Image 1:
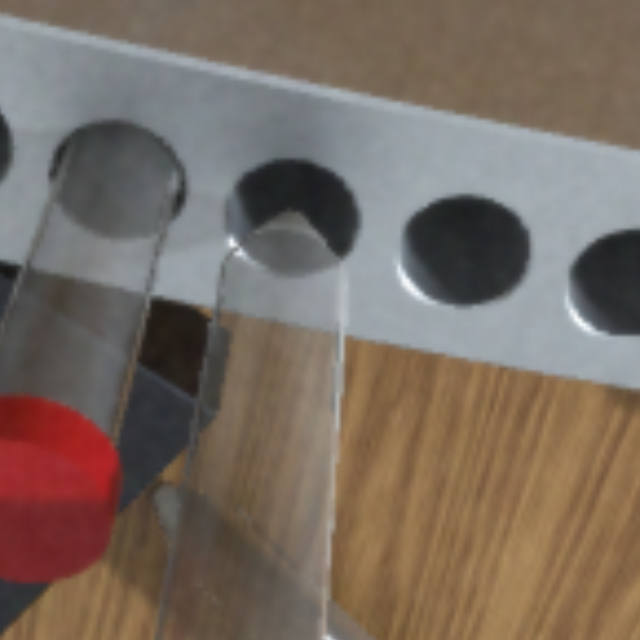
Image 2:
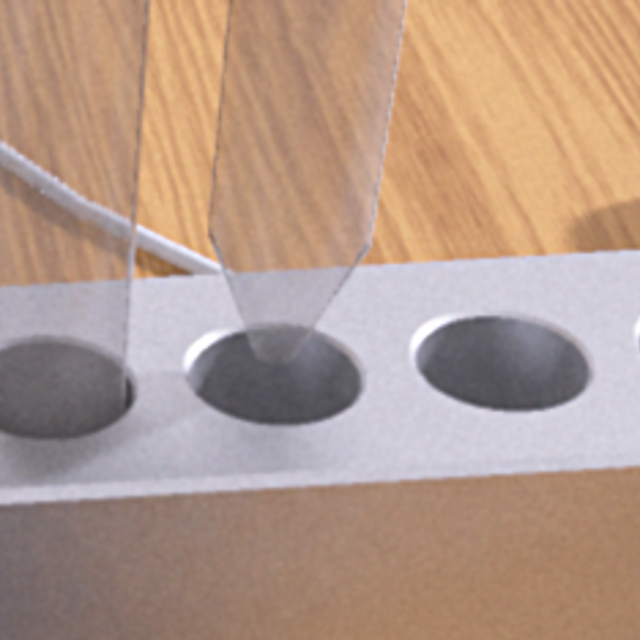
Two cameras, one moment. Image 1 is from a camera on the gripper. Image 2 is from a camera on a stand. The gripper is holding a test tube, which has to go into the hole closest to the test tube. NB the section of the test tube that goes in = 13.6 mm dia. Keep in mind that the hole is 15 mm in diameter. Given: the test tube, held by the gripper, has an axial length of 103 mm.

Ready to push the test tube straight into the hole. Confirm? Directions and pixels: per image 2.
Yes. It's lined up and straight, so push it straight in.
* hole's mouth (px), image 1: (291, 219)
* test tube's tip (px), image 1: (290, 223)
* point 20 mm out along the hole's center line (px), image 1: (279, 319)
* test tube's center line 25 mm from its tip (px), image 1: (274, 353)
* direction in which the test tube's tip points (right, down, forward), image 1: [0.03, -0.35, 0.94]
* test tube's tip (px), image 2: (274, 353)
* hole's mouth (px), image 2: (275, 372)
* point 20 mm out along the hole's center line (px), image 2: (298, 172)
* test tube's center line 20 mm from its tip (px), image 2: (299, 149)
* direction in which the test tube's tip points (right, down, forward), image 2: [0.03, 0.74, 0.67]
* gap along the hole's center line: 2 mm
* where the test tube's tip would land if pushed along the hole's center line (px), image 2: (272, 369)
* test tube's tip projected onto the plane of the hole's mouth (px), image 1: (291, 215)
